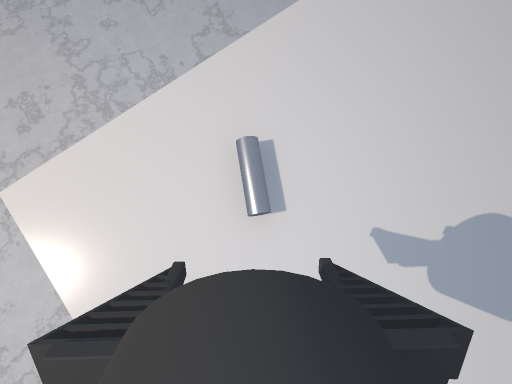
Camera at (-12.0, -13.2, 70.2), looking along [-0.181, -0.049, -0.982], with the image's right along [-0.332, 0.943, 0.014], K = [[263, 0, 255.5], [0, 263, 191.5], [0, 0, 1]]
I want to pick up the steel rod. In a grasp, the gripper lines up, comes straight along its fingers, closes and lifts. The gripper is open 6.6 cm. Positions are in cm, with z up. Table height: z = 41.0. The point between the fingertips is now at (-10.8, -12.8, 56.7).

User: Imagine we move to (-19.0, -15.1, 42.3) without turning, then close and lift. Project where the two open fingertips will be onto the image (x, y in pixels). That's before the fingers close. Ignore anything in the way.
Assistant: (226, 174) and (286, 173)

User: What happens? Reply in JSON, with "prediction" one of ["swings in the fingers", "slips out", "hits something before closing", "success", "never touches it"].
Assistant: {"prediction": "success"}

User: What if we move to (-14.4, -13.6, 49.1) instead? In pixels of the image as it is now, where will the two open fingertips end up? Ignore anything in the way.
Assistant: (216, 212) and (297, 210)

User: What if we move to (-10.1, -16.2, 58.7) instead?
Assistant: (90, 262) and (247, 258)
